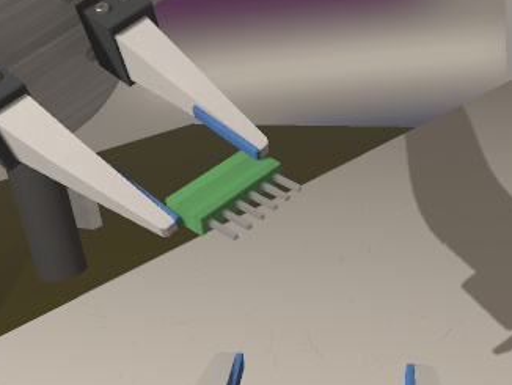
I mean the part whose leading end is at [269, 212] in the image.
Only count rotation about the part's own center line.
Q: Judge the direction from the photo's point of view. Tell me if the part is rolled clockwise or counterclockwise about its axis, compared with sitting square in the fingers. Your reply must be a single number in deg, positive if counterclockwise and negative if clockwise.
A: -12
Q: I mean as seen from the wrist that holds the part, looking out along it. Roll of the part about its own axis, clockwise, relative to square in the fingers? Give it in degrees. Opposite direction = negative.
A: -12
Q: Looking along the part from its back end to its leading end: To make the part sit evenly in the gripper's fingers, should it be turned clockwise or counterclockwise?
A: clockwise
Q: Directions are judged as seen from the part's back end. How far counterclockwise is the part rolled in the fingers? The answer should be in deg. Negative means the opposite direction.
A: 12
